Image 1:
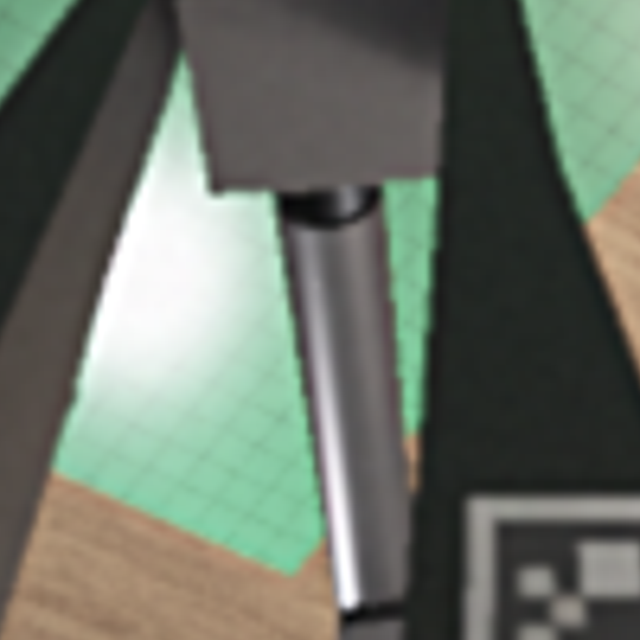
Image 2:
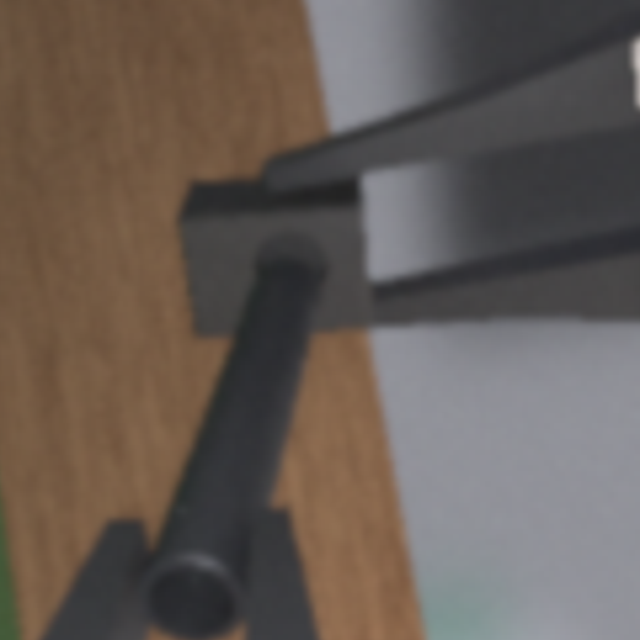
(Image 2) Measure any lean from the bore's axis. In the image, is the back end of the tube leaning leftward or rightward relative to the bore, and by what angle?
Leftward, 4°
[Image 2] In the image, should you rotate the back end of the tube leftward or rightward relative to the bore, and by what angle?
Rightward, 4°
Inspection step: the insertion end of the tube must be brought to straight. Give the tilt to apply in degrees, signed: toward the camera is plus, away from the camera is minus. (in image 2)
-2°
